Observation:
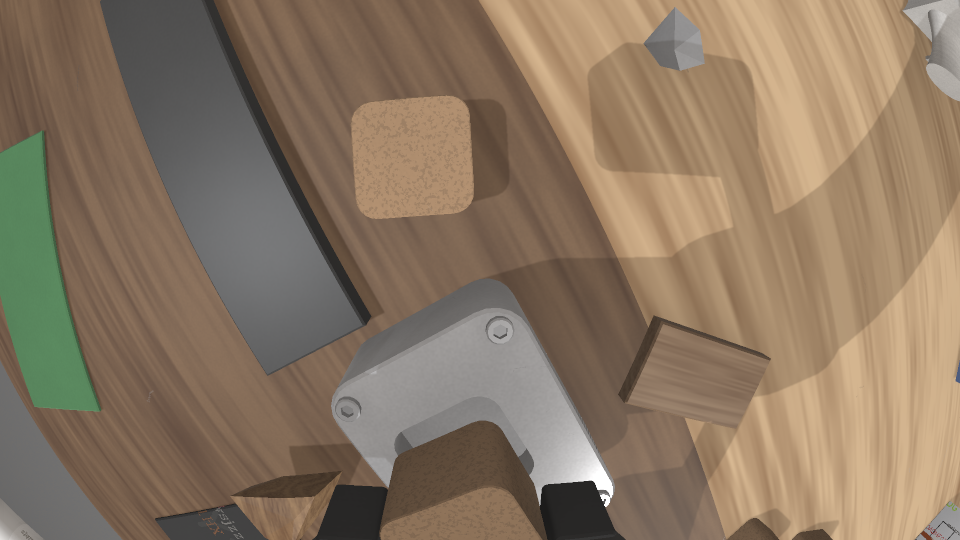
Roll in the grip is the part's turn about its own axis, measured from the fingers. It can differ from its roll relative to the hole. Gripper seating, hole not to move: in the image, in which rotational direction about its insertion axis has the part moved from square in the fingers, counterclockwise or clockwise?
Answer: Counterclockwise

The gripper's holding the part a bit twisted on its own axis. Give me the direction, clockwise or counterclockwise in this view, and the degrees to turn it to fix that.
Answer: Clockwise, 27°

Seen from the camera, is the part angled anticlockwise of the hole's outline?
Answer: No

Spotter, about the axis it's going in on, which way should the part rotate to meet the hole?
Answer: Counterclockwise

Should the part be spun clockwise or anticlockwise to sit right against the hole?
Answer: anticlockwise
